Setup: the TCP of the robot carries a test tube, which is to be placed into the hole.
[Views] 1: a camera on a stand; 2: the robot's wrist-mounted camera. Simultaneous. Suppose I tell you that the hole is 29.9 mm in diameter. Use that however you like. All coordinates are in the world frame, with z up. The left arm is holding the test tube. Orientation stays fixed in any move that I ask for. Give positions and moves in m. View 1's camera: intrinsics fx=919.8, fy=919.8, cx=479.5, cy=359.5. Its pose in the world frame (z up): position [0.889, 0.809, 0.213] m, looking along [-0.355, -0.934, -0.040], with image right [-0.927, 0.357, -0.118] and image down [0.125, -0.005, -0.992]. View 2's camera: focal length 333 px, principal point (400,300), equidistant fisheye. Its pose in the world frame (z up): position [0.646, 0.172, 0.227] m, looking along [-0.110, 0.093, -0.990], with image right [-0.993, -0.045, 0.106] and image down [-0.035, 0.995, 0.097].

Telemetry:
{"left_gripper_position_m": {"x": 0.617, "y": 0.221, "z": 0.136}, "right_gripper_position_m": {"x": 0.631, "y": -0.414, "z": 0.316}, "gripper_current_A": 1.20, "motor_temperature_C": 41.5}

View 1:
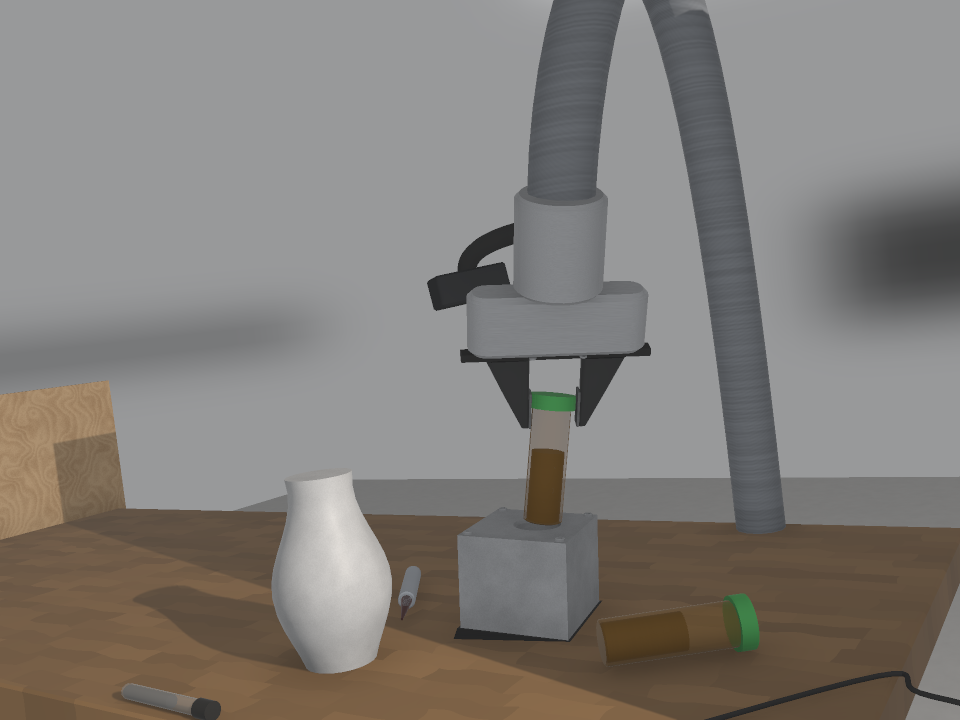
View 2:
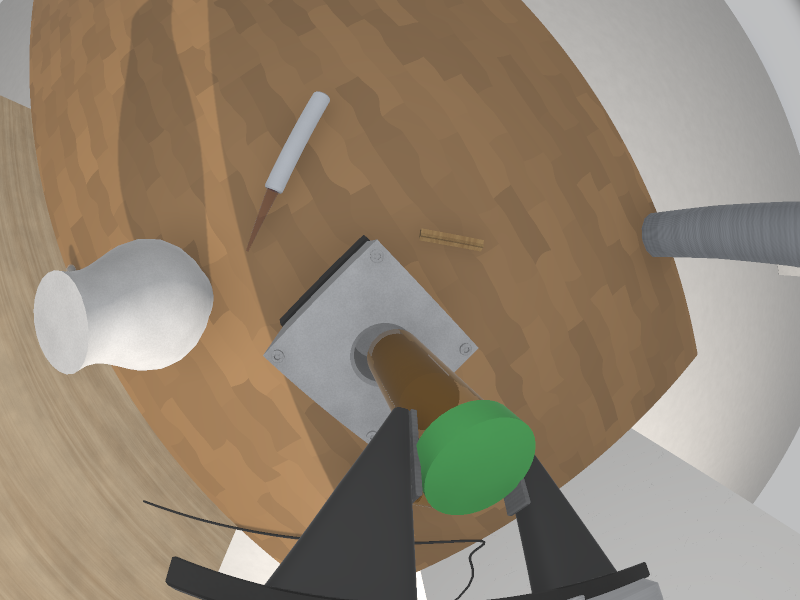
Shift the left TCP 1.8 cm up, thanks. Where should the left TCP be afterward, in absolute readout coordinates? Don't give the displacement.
{"x": 0.617, "y": 0.221, "z": 0.154}
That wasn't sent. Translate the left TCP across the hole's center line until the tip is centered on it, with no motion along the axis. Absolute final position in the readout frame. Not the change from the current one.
{"x": 0.622, "y": 0.222, "z": 0.136}
